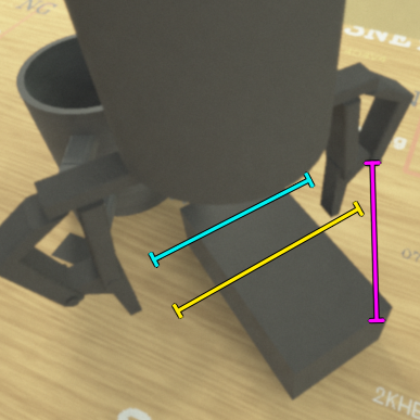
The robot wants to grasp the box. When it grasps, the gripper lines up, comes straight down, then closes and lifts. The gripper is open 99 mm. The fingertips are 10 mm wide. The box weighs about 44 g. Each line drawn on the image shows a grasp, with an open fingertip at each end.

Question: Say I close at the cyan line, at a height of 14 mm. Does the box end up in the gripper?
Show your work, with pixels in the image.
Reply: Open fingertips: (153, 259) and (309, 179)
Way in: clear.
The fingers overlap it by 21 mm from their tips.
Width at the pads: 51 mm
Once gripped, the pads press on it head-on.
Weight: about 44 g
Center of mass: (277, 272), 44 mm horizontally from the middle of where it's gripped
The pads can hold that.
Answer: Yes.
